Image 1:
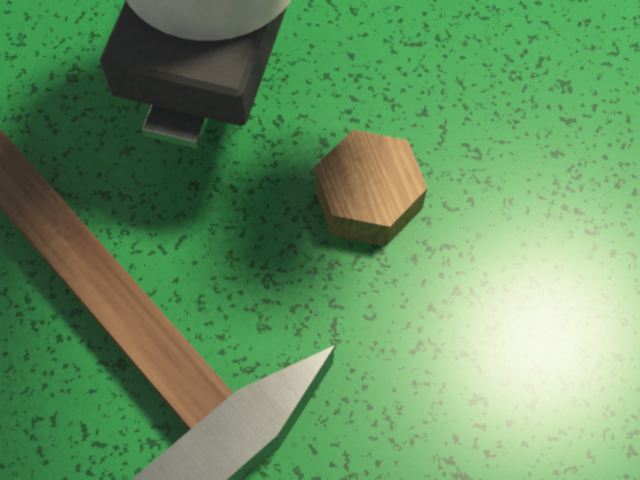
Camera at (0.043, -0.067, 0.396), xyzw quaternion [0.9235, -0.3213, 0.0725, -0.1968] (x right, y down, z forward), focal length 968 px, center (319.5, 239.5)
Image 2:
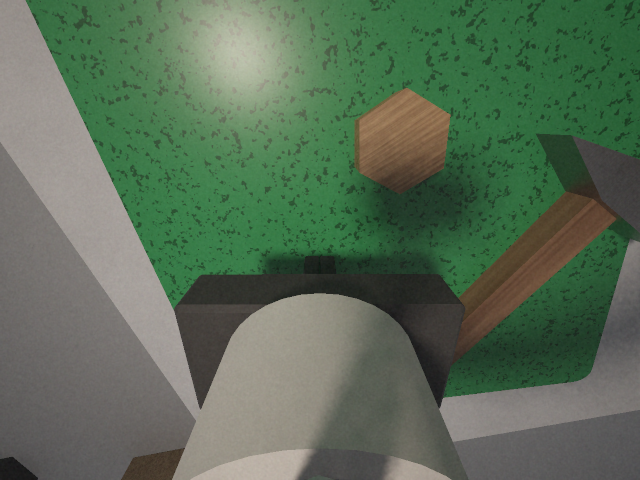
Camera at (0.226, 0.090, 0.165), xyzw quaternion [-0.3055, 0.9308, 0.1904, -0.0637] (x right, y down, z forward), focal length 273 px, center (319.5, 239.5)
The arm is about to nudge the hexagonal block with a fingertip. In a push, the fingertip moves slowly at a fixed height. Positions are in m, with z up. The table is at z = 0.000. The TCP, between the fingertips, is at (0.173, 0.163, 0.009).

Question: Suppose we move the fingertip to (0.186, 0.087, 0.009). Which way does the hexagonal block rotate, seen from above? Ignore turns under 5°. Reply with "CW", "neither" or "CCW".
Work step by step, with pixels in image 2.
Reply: The push goes from (319, 273) to (381, 164).
In image 2, it goes mostly up.
The center of mass is at (397, 143).
The push's line passes through the center of mass.
Pushing up, through the center of mass, slides it with almost no turn.
Answer: neither
